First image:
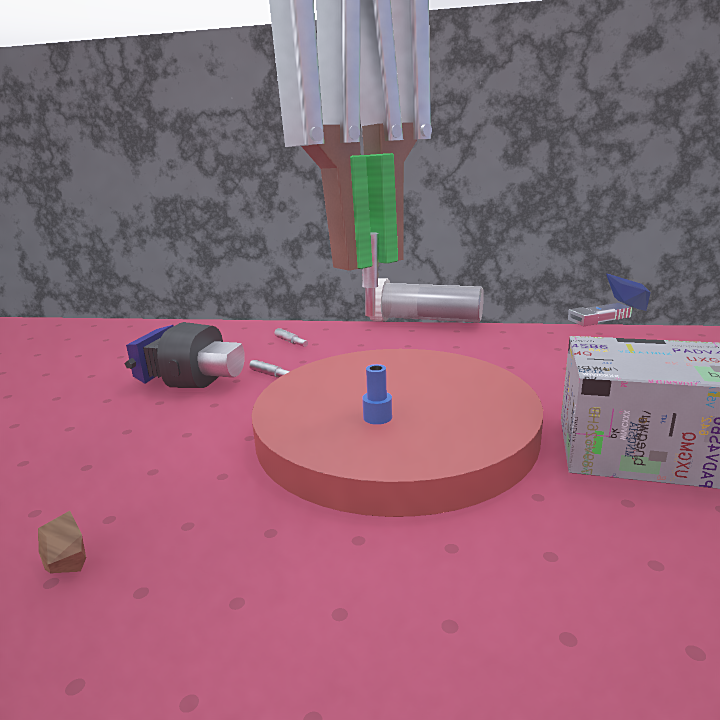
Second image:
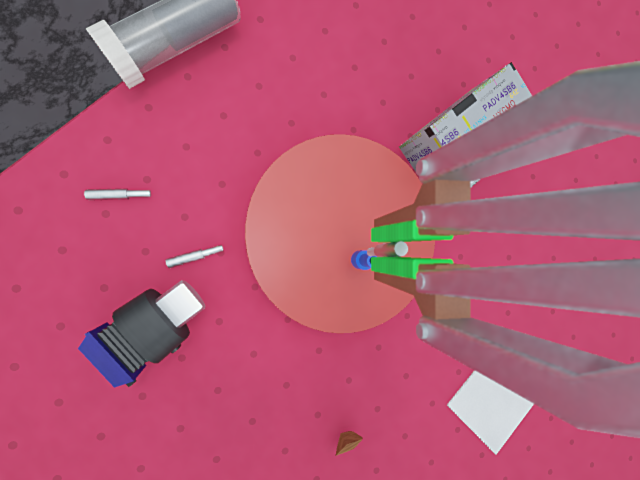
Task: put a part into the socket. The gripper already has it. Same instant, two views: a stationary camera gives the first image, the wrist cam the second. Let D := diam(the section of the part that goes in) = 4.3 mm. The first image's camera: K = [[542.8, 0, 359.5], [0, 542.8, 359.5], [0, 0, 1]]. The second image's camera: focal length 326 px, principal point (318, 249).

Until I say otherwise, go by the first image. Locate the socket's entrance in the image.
(376, 368)
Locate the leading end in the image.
(370, 315)
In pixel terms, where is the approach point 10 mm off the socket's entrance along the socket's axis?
(375, 344)
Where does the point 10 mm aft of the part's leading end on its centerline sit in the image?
(370, 291)
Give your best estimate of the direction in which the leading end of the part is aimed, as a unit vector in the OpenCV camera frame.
[0.00, 0.94, 0.35]
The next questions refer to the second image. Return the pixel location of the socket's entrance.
(373, 260)
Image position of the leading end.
(370, 252)
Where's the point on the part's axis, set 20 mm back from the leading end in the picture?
(387, 250)
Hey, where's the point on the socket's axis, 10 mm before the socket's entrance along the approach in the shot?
(380, 261)
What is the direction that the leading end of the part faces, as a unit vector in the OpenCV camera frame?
[-0.23, 0.05, 0.97]
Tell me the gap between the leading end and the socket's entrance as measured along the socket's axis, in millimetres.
19.0 mm
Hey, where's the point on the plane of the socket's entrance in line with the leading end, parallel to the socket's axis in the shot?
(357, 251)
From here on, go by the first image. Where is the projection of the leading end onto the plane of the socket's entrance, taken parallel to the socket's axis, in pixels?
(371, 358)
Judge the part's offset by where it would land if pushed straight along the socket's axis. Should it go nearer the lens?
Yes
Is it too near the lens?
No
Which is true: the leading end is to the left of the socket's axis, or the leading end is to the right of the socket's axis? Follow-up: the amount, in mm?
Left, 1.7 mm
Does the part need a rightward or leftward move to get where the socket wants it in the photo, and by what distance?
Rightward, 1.7 mm
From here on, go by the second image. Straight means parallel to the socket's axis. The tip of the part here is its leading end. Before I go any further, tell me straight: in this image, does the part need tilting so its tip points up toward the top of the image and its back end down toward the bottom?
Yes
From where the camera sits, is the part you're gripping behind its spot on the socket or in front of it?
In front
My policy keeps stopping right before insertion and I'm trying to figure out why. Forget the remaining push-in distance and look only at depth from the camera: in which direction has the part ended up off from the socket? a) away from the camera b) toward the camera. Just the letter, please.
b
